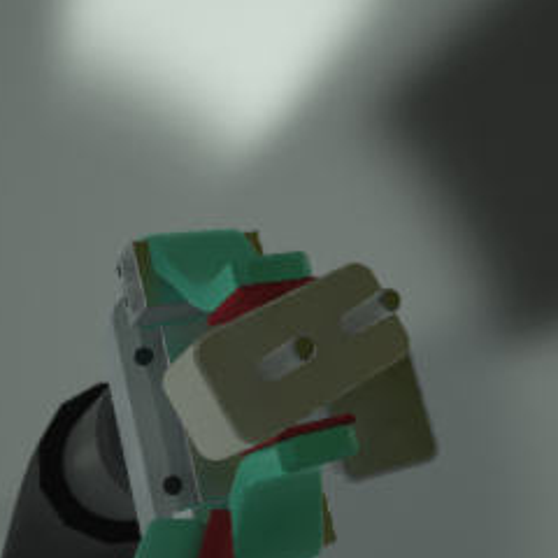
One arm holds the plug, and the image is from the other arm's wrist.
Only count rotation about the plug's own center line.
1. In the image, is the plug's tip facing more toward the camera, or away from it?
toward
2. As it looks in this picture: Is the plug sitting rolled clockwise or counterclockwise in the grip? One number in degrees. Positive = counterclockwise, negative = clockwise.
17
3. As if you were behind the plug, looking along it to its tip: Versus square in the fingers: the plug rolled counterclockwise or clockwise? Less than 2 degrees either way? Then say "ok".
clockwise
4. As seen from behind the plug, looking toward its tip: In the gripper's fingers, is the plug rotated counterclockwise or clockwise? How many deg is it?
clockwise, 17 degrees
